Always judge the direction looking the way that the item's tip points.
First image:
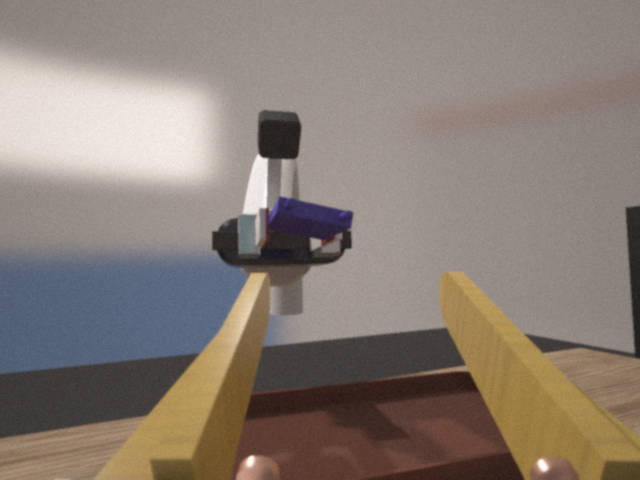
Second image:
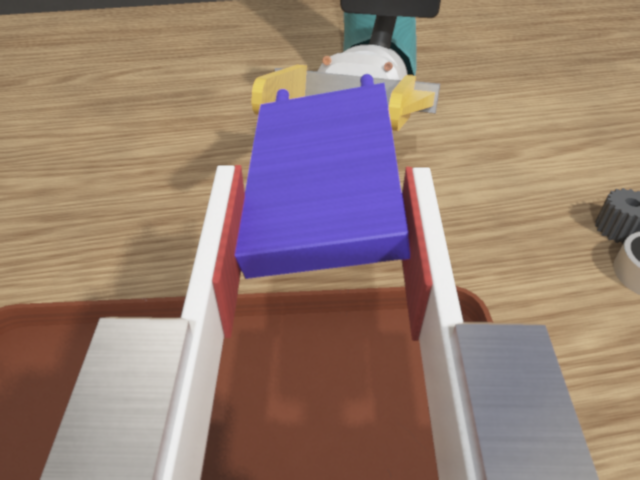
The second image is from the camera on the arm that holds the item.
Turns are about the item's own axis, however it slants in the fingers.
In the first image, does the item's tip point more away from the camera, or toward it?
Toward
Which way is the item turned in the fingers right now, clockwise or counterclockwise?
Counterclockwise
